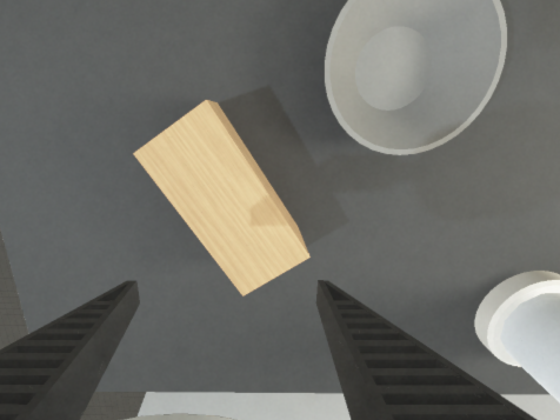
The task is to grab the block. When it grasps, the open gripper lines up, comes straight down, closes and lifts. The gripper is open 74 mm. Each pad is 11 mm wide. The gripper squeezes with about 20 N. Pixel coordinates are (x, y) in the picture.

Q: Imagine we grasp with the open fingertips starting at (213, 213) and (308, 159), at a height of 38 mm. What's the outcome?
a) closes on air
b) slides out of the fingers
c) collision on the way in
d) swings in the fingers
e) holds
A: c
